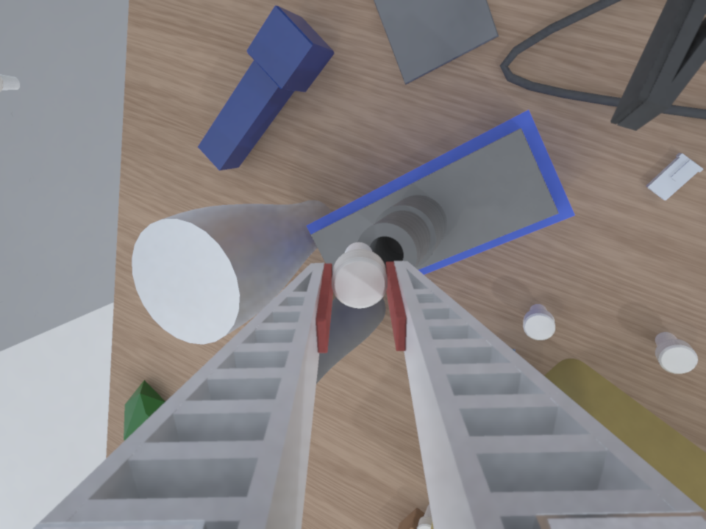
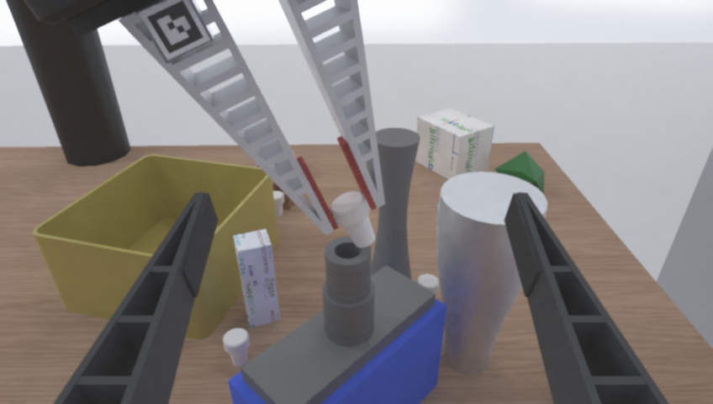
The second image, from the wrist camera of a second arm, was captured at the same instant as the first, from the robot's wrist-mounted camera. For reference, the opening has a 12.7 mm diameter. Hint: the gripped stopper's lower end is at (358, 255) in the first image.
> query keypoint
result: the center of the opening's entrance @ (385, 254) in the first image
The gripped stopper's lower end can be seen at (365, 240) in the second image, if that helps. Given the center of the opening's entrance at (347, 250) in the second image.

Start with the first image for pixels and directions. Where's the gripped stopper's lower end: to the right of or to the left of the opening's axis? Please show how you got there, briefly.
Leading end at (358, 255), opening at (385, 254)
Gap along the axis ≈ 3.3 mm
Pushed straight in, it lands at (361, 253)
Its miss has a component of 24.0 px left
Scale that way ≈ 2.74 px/mm
Offset = 24.0 / 2.74 = 8.8 mm
Final answer: Left
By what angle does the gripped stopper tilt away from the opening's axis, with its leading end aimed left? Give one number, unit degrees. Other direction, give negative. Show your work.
Leading end at (358, 255)
20 mm back along its center line: (359, 279)
If it were straight, that would be at (336, 273)
The difference has a component of 22.0 px right
At about 3.09 px/mm, that's 22.0 / 3.09 = 7.1 mm
Its rear end leans asin(7.1 / 20) = 21° that way, so its leading end points left
Final answer: 21
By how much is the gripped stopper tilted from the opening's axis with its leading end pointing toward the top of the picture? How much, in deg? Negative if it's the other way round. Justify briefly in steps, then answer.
Leading end at (358, 255)
20 mm back along its center line: (359, 279)
If it were straight, that would be at (336, 273)
The difference has a component of 4.7 px toward the bottom of the picture
At about 3.1 px/mm, that's 4.7 / 3.1 = 1.5 mm
Its rear end leans asin(1.5 / 20) = 4° that way, so its leading end points toward the top of the picture
Final answer: 4
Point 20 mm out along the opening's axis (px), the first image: (366, 271)
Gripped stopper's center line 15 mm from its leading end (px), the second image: (353, 216)
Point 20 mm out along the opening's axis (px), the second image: (347, 214)
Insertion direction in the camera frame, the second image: [0.00, 0.86, 0.51]
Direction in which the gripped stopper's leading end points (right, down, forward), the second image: [0.36, 0.78, 0.51]
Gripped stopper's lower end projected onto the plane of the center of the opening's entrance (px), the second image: (365, 246)
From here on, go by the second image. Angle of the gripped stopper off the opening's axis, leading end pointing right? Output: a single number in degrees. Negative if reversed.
21
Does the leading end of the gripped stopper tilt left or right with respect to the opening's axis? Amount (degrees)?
21° right
